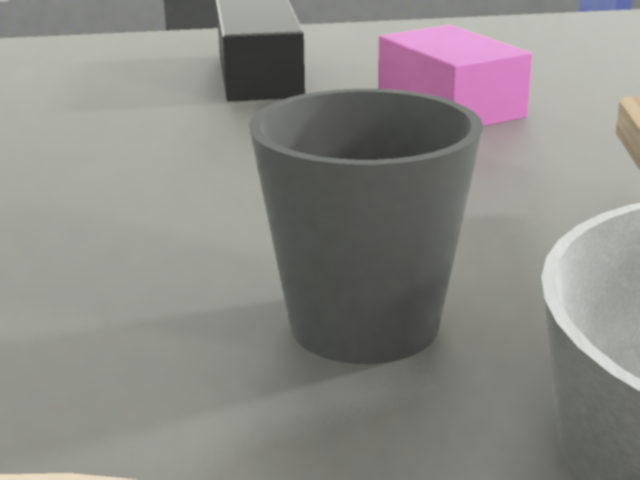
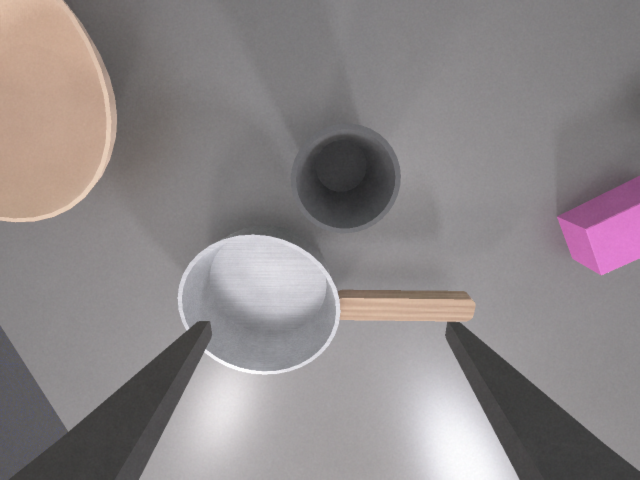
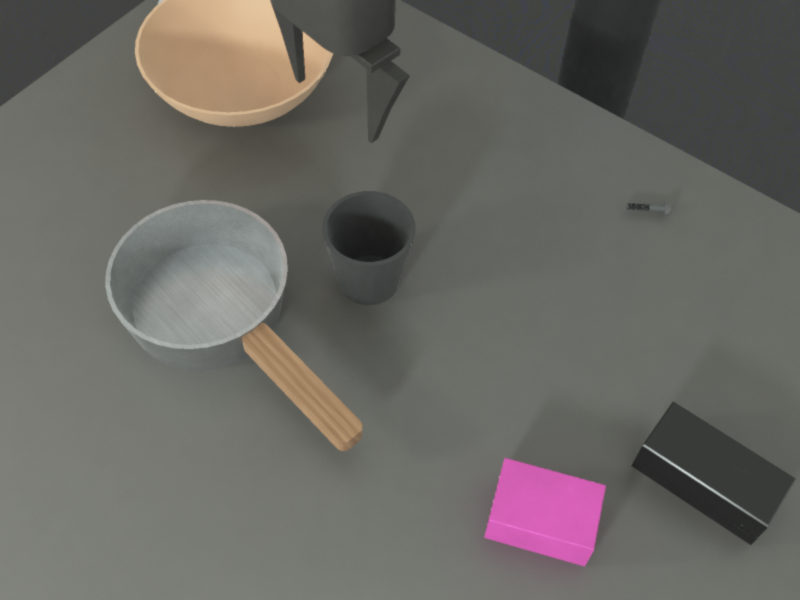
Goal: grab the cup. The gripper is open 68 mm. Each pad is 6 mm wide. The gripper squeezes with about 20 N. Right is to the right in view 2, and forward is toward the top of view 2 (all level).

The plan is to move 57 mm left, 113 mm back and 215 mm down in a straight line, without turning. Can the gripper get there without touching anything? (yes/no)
no
